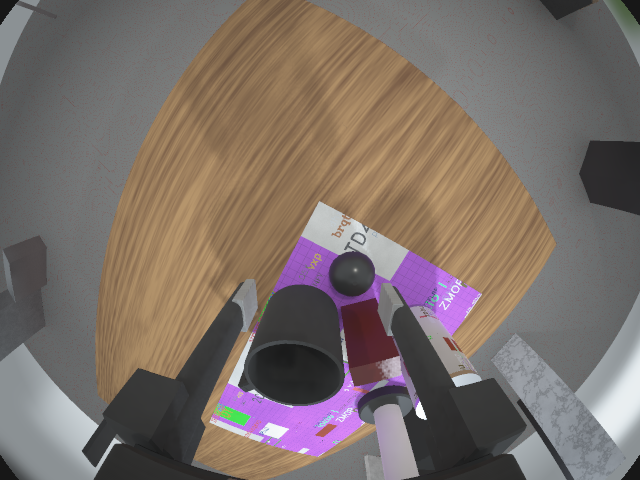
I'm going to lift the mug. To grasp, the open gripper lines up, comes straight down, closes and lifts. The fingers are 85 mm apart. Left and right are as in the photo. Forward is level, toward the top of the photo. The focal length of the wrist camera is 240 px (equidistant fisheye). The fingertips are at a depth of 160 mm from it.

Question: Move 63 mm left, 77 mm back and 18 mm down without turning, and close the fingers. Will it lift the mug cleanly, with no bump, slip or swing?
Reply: Yes

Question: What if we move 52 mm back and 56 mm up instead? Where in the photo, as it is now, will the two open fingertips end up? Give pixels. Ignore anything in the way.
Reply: (248, 405) and (385, 409)

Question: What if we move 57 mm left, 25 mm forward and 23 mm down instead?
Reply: (194, 248) and (298, 252)
